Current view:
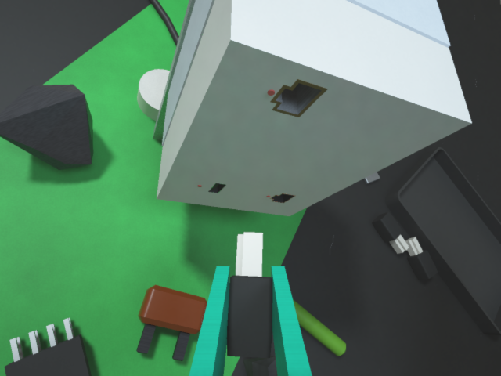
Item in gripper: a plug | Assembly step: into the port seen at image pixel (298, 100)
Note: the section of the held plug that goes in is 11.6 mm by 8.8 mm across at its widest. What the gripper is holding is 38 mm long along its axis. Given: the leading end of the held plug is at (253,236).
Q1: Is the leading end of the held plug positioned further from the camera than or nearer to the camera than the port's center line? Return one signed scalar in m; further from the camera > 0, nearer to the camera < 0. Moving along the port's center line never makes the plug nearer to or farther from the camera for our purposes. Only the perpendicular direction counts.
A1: +0.038
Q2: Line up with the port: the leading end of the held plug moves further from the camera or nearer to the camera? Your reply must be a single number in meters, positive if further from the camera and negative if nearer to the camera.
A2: -0.038
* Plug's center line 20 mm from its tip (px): (250,294)
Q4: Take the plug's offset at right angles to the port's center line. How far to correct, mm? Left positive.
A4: -16 mm
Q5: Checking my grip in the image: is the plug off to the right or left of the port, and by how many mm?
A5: Left, 16 mm
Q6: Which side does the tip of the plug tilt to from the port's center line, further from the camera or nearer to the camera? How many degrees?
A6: Further, 1.1°
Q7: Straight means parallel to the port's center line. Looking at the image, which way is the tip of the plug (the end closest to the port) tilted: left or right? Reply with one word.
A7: right
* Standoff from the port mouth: 0.030 m
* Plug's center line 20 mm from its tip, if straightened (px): (253,294)
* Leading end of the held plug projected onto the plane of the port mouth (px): (252,161)
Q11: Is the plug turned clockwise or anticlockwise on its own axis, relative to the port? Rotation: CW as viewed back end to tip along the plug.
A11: Anticlockwise
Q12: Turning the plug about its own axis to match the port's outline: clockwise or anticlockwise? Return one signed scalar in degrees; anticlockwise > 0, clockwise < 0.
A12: -23.6
